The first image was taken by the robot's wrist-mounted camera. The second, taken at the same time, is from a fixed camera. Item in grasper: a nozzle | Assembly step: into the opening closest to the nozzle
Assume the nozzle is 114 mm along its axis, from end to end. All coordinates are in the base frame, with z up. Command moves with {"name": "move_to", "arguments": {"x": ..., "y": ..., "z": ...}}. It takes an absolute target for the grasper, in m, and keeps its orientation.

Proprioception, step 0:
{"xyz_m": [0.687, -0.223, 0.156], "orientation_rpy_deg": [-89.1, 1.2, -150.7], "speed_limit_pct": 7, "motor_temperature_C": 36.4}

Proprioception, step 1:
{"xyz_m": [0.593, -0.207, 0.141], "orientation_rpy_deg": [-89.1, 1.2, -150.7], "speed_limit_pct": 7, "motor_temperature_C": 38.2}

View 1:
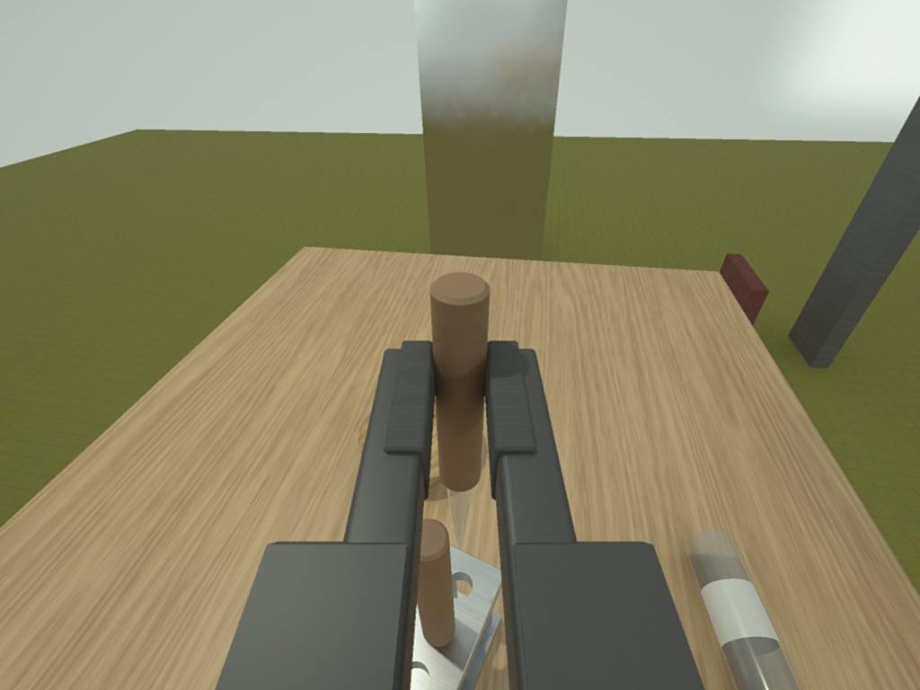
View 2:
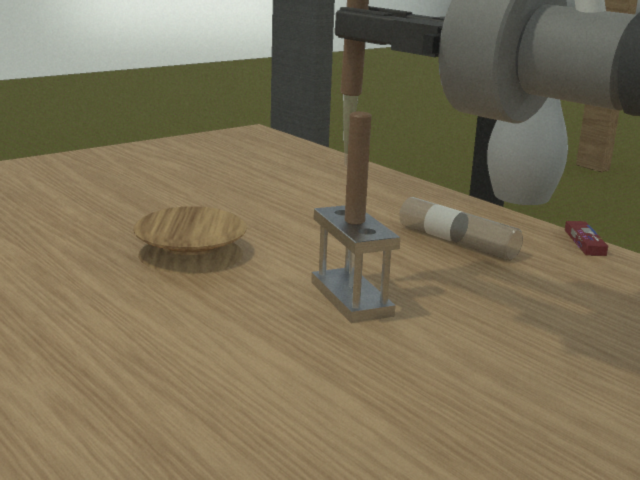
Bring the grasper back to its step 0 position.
{"name": "move_to", "arguments": {"x": 0.687, "y": -0.223, "z": 0.156}}
